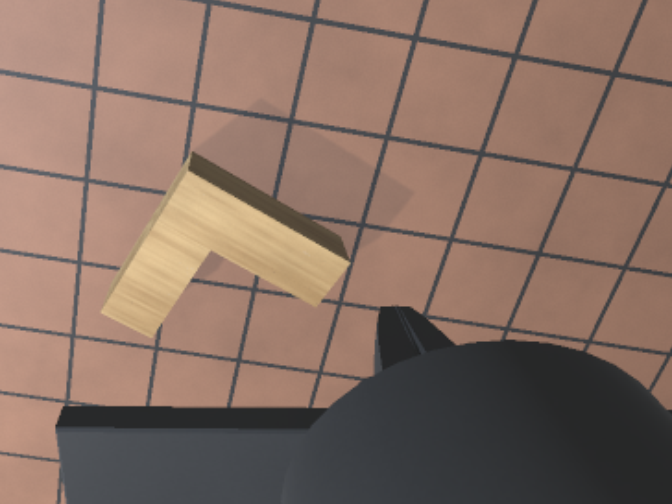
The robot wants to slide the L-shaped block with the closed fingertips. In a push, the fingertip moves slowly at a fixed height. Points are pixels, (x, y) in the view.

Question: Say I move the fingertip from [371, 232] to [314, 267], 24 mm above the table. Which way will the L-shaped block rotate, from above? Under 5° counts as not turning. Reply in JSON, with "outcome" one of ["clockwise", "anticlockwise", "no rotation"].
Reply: {"outcome": "clockwise"}
